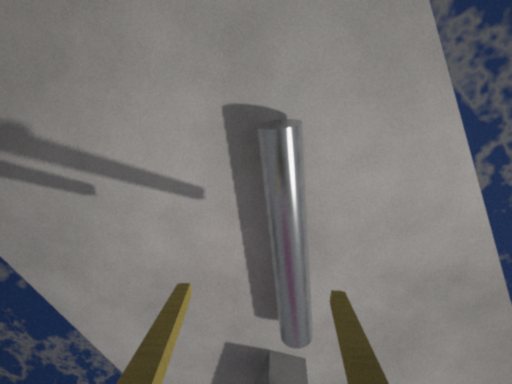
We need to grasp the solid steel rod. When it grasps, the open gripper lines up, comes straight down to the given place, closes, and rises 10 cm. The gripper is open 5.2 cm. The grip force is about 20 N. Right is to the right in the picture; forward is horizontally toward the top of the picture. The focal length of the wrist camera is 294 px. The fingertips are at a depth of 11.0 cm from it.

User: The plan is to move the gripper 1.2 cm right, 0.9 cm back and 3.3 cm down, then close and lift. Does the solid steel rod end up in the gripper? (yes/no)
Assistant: no

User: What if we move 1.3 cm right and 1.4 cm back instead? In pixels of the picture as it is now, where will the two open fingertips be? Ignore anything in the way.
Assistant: (226, 316) and (360, 323)

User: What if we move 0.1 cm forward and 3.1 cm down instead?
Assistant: (207, 240) and (318, 245)

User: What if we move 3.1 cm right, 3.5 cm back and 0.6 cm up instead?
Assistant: (271, 369) and (402, 377)

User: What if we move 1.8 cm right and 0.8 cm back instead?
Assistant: (240, 305) and (377, 312)

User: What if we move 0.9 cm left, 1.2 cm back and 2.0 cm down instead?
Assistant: (186, 276) and (300, 281)
